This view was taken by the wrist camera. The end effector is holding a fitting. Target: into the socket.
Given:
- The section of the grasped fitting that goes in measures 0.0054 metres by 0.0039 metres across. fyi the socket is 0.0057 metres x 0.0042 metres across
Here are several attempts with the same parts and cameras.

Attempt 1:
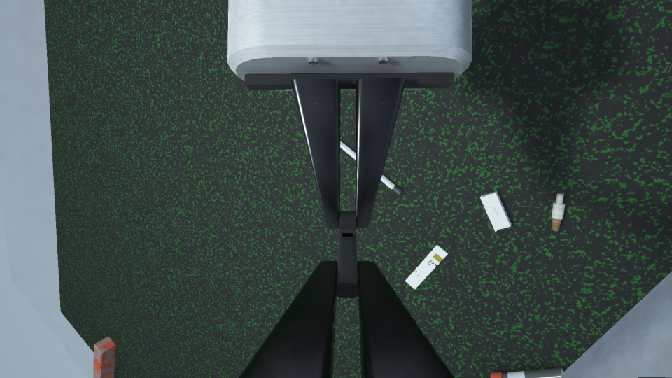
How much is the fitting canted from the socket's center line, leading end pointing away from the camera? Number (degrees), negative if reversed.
0
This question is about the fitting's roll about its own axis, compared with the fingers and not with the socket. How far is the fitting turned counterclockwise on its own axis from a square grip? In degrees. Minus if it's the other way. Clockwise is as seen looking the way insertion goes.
0

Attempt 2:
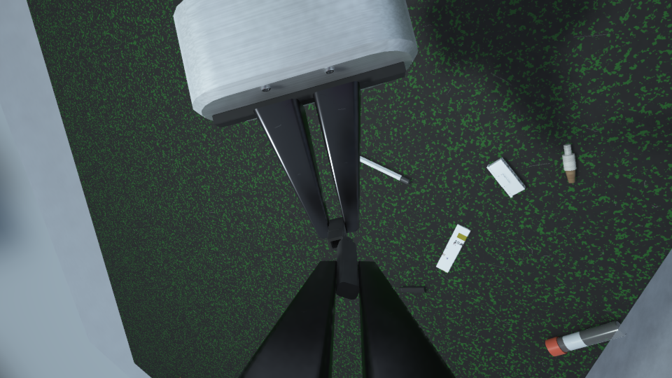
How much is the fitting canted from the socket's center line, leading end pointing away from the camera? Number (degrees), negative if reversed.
0
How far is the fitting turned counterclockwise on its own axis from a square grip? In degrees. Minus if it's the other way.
-19

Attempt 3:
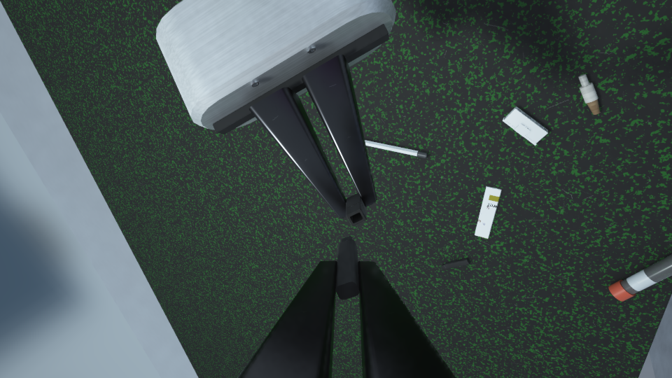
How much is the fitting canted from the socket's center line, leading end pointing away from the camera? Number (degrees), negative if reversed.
0
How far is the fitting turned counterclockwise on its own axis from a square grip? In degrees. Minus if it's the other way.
23
